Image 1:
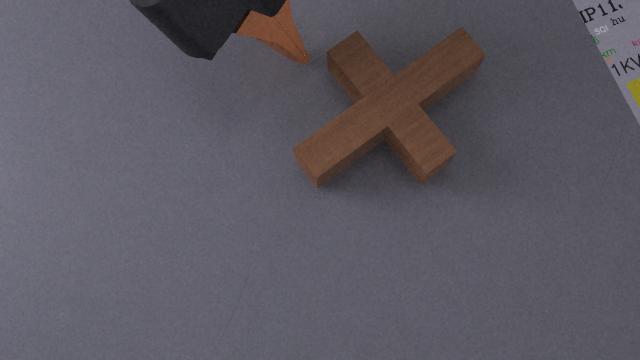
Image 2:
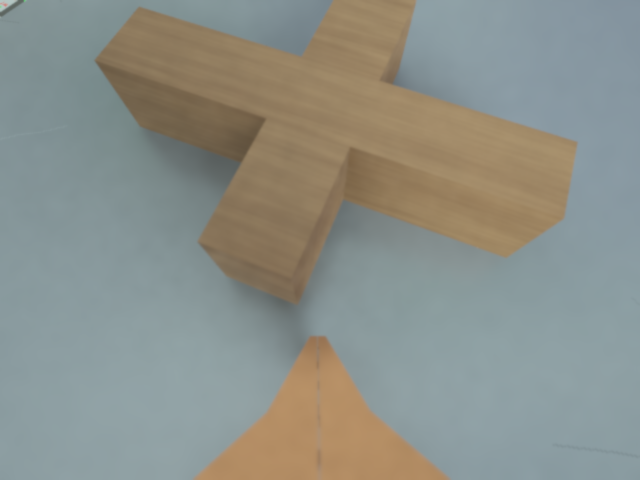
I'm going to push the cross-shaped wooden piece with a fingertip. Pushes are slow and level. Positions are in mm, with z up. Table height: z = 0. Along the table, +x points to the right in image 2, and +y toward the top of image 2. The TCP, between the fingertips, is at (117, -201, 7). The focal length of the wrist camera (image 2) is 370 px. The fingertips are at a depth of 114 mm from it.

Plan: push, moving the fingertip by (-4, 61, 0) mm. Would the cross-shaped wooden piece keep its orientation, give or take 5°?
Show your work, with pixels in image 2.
The push goes from (318, 359) to (306, 186).
In image 2, it goes mostly up.
The center of mass is at (323, 133). Projected to the push's height, it's at (323, 149).
The push's line passes left of the center of mass.
Pushing up, left of the center of mass, turns it clockwise.
Answer: No

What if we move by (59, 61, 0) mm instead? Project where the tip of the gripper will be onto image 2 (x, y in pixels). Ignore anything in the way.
(478, 185)
